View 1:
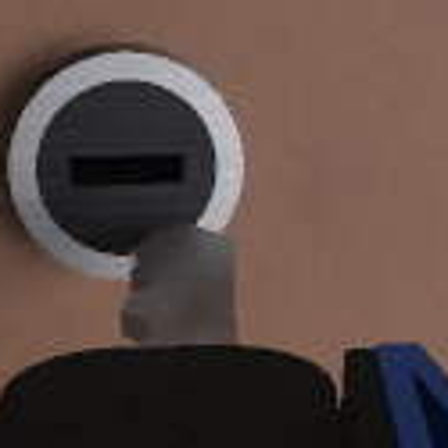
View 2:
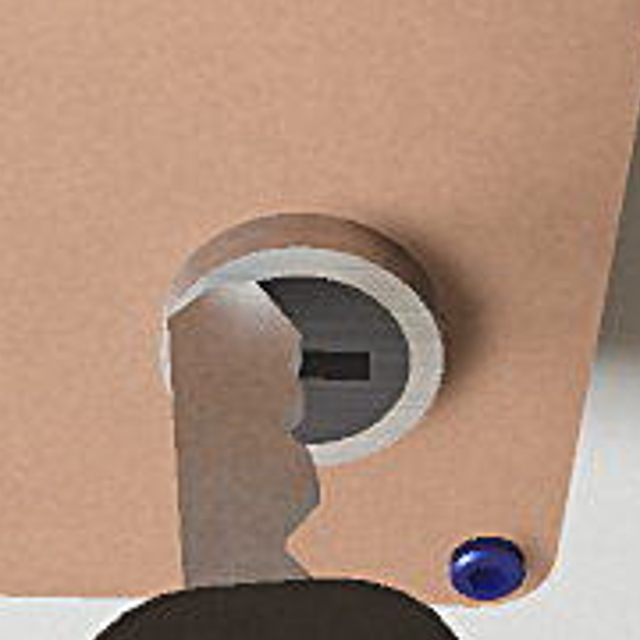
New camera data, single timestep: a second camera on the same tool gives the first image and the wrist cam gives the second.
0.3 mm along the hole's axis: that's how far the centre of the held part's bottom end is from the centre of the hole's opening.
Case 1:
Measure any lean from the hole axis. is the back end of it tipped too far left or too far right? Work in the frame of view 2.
right

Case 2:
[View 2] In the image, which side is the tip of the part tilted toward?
Left

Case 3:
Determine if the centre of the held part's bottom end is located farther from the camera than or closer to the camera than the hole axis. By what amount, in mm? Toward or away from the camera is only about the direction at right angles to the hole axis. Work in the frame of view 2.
closer, 5.8 mm

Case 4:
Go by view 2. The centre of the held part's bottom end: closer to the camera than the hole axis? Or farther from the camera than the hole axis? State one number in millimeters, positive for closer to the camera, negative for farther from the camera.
5.8

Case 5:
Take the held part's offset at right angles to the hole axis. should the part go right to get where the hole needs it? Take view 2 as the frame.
yes

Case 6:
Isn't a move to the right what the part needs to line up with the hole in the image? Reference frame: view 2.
Yes

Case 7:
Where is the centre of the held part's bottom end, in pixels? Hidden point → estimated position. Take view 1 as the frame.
(180, 238)

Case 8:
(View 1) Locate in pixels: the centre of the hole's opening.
(126, 170)

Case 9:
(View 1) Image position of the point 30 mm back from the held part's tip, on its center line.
(169, 387)

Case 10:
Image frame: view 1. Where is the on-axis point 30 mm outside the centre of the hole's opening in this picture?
(150, 303)

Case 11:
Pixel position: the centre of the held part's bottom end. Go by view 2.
(235, 295)

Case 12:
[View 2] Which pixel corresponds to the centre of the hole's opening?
(301, 364)

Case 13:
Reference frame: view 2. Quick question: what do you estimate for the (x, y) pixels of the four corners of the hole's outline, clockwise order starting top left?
(231, 348), (370, 351), (369, 380), (232, 377)

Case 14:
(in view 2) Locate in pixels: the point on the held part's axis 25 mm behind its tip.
(261, 580)

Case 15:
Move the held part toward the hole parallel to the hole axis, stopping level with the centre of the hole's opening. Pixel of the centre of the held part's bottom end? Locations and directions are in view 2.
(235, 292)

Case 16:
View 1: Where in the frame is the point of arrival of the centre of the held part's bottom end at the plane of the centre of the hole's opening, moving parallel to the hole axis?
(180, 237)
